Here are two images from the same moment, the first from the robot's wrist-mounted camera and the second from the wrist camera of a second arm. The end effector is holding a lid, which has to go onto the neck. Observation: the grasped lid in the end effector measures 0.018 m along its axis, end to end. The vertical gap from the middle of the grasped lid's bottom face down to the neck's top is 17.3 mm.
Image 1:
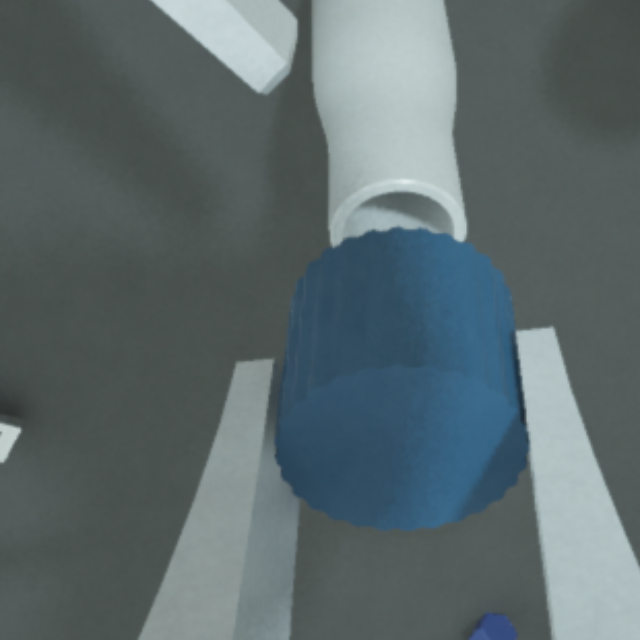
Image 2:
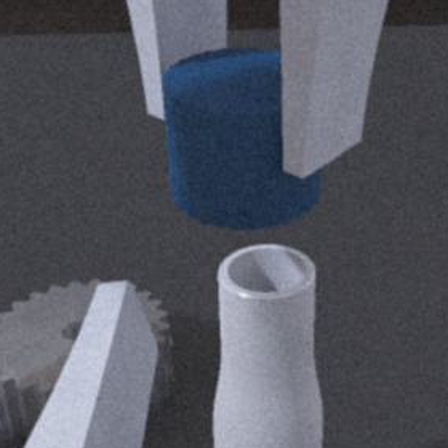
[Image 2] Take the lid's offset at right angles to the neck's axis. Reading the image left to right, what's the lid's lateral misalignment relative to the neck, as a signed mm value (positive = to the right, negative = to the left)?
-3 mm
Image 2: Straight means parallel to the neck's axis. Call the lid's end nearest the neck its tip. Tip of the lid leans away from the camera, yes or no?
Yes
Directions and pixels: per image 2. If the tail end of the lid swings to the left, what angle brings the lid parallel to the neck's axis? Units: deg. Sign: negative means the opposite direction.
0
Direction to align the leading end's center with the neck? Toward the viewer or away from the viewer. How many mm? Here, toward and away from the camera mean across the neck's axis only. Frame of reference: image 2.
3 mm away
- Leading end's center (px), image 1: (402, 313)
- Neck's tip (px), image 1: (398, 234)
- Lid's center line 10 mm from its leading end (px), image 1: (402, 385)
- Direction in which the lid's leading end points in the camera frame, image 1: [-0.06, -0.63, 0.77]
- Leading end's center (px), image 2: (247, 187)
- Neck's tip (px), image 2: (267, 269)
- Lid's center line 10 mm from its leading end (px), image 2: (246, 129)
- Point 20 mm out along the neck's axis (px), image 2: (266, 161)
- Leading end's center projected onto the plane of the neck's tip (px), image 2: (249, 281)
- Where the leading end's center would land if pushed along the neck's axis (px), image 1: (393, 205)
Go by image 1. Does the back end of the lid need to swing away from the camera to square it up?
Yes
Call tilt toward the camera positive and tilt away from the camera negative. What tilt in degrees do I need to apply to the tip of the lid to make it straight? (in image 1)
+3°
